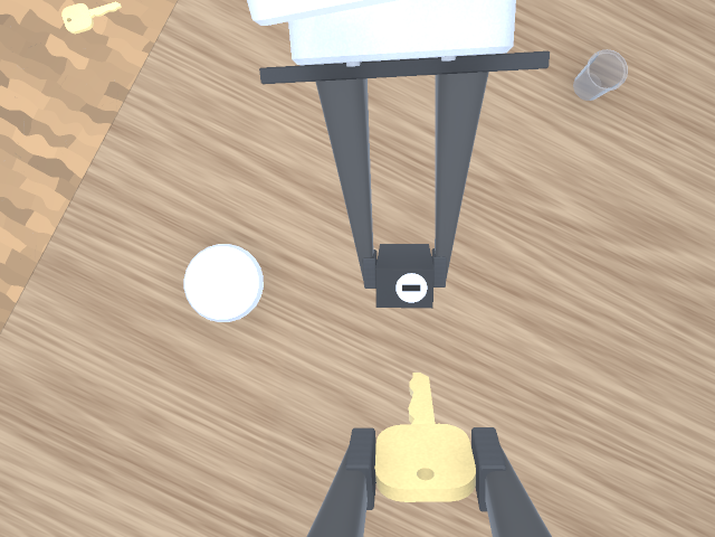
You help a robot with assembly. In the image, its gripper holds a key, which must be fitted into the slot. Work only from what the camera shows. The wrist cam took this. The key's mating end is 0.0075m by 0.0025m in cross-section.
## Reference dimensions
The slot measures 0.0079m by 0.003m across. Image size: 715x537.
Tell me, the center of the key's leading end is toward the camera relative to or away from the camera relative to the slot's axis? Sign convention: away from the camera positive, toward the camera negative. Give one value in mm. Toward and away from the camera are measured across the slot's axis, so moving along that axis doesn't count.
8

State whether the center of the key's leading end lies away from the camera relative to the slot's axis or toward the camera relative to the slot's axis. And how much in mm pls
away, 8 mm

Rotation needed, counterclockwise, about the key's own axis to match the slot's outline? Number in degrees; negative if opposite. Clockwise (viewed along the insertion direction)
-3.4

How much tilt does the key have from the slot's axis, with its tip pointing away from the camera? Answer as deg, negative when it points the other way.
-0.9
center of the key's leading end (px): (416, 375)
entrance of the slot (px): (411, 288)
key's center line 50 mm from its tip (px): (426, 492)
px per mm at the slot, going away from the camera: 2.2
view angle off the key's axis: 30.5°
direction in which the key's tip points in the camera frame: [0.07, -0.31, 0.95]
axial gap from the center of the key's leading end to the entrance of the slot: 61 mm
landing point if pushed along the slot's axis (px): (412, 305)
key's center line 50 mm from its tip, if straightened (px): (422, 489)
